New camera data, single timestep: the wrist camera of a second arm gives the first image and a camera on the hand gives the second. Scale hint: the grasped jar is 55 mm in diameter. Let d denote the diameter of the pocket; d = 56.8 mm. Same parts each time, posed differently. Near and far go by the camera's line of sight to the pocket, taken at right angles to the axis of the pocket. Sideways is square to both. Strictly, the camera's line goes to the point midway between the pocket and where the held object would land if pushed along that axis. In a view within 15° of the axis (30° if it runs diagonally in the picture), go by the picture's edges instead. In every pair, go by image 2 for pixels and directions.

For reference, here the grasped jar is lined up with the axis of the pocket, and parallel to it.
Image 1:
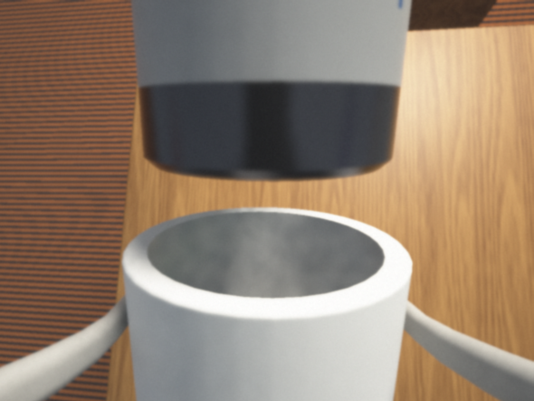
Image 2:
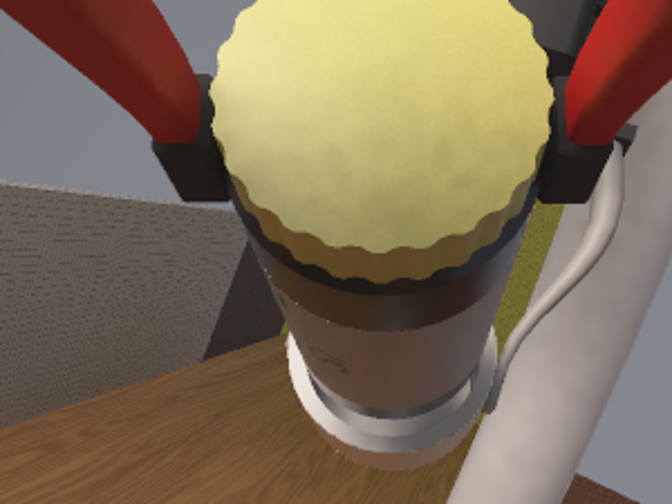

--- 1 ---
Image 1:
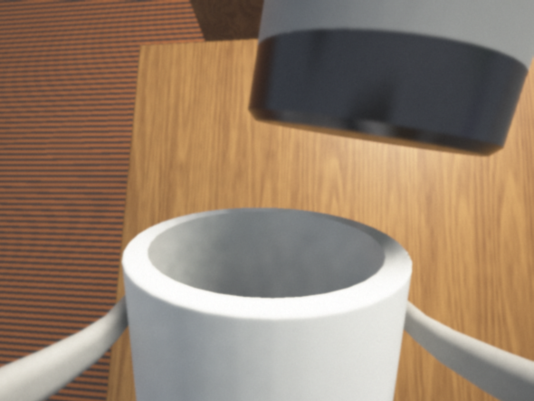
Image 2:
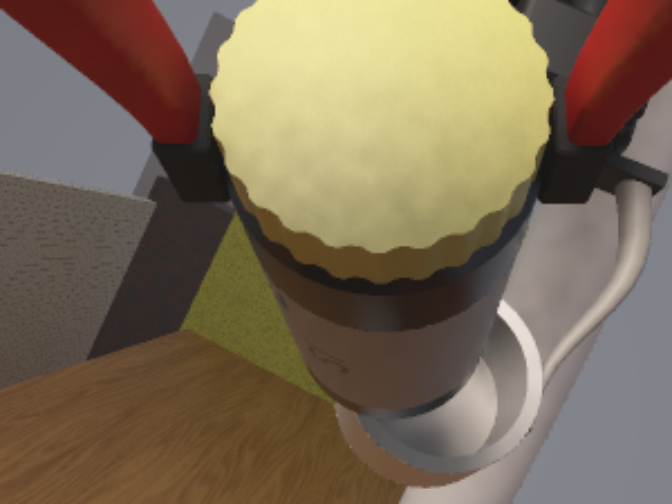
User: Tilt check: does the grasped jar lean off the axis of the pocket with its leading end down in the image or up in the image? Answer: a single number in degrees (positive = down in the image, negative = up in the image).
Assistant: 0

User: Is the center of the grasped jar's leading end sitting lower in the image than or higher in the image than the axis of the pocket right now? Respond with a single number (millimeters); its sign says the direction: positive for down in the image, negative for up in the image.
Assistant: -5.3

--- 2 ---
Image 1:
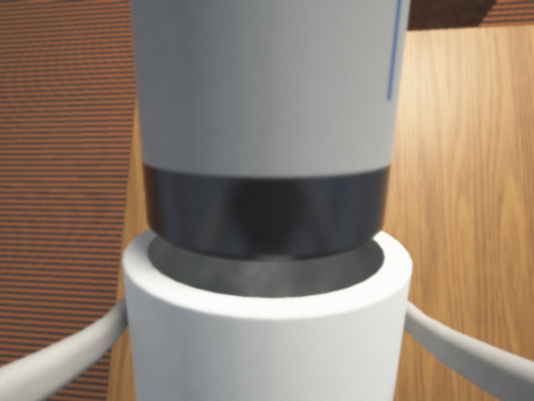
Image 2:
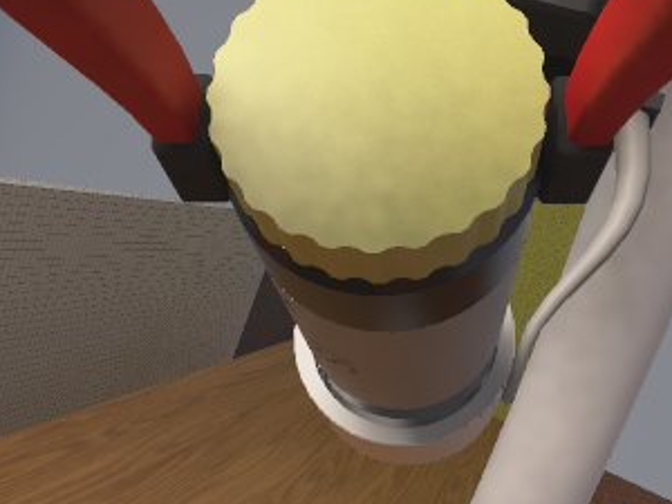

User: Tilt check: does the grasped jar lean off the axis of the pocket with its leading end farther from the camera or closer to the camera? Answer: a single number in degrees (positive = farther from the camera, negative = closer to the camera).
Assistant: 0

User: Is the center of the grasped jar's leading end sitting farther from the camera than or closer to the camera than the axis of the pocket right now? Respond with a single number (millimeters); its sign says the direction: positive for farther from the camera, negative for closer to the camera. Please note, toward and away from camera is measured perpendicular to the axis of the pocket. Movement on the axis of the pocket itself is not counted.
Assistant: 0.1

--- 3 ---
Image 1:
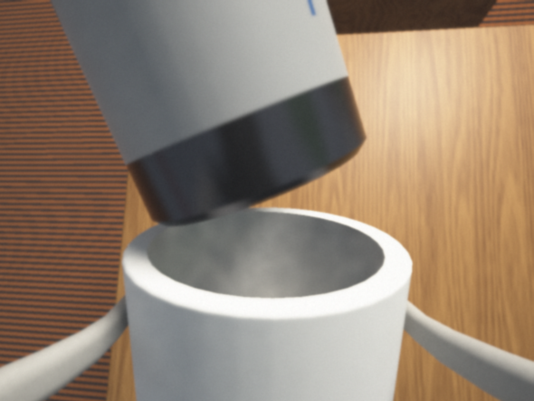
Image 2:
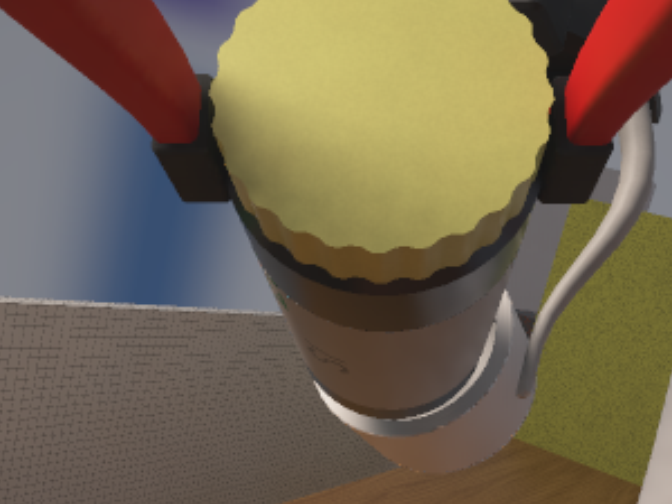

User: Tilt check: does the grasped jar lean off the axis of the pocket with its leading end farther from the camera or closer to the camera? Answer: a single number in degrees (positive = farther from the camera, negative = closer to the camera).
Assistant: 19

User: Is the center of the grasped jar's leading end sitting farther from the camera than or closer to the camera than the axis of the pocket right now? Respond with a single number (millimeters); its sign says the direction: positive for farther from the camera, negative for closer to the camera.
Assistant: -4.2

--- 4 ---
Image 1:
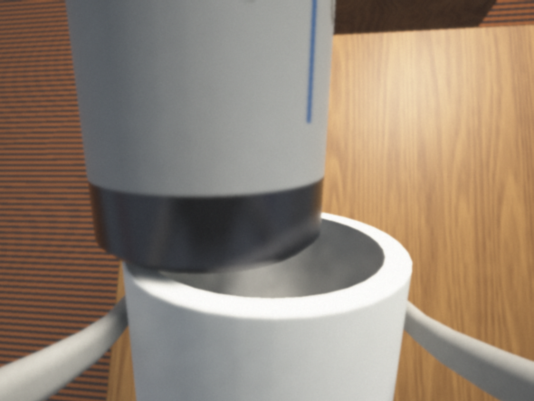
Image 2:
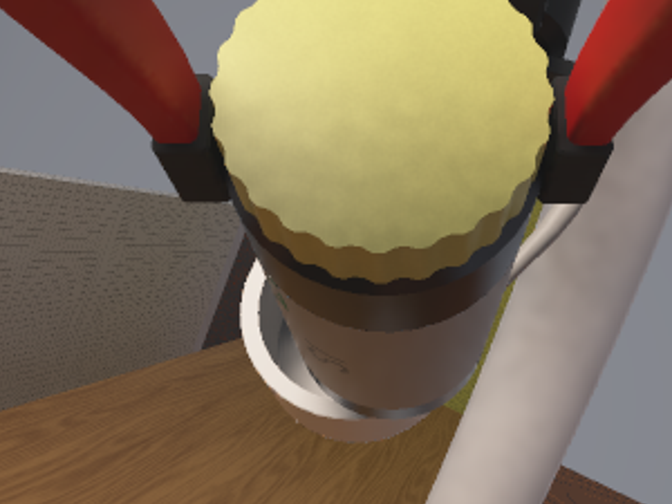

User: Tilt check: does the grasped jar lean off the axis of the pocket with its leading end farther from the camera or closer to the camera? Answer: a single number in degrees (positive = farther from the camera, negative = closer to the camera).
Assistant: 0

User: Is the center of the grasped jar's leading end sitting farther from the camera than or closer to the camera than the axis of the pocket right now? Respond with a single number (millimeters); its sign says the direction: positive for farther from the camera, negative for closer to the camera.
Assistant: -8.5
